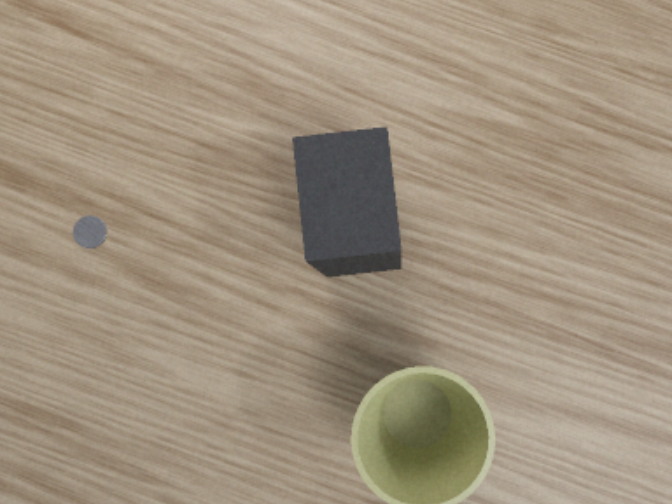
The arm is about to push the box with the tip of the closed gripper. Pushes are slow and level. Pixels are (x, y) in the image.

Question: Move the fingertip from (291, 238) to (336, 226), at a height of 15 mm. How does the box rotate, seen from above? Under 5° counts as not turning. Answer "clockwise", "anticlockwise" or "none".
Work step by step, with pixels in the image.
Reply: In the image, it goes mostly right.
The center of mass is at (353, 211). Projected to the push's height, it's at (357, 220).
The push's line passes through the center of mass.
Pushing right, through the center of mass, slides it with almost no turn.
Answer: none
